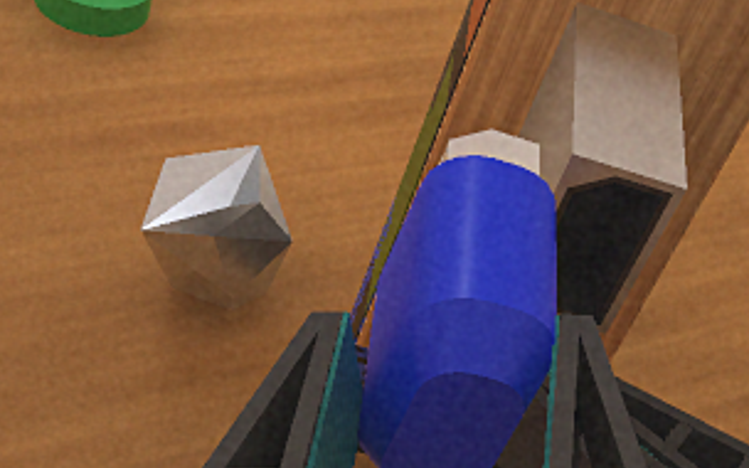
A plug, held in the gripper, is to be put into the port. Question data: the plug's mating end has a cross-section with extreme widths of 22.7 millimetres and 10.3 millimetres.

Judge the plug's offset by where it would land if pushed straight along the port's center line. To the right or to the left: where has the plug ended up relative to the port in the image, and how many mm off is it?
To the left, 15.9 mm
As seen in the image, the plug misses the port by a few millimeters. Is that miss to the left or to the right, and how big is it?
To the left, 15.9 mm
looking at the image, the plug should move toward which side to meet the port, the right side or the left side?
the right side
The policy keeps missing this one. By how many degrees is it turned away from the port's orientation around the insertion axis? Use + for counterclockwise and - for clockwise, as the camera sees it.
-2°
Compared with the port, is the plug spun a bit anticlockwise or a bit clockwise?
clockwise
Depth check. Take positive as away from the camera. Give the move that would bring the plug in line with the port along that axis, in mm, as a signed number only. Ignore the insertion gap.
+8.0
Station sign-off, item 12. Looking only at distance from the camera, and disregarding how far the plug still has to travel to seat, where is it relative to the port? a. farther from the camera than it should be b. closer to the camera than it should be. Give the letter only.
b
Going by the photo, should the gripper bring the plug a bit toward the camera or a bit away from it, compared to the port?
A bit away from the camera, 8.0 mm.
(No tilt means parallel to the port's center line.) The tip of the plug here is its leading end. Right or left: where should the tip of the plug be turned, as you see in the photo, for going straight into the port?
right
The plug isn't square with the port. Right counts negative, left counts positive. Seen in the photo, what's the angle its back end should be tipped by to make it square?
2°
